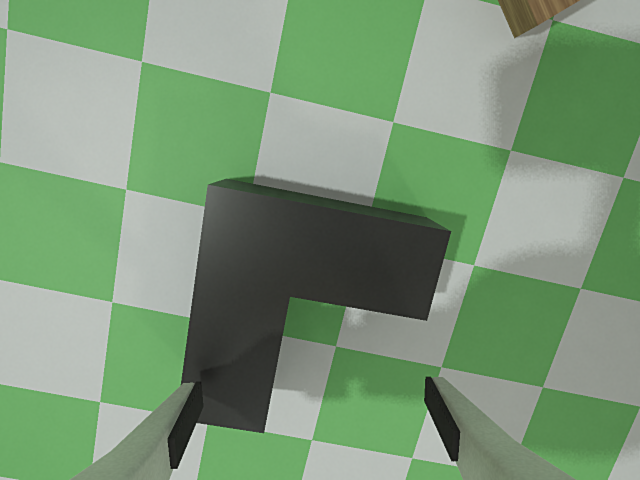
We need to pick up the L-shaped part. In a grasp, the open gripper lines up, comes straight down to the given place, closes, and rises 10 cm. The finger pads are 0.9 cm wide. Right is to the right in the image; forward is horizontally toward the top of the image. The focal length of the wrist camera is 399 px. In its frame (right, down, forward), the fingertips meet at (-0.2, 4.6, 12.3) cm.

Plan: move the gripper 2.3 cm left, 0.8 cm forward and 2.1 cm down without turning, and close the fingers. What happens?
It's held firmly, and lifts cleanly.

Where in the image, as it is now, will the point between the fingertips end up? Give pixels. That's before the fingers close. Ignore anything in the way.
(249, 337)

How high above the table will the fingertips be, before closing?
1.1 cm
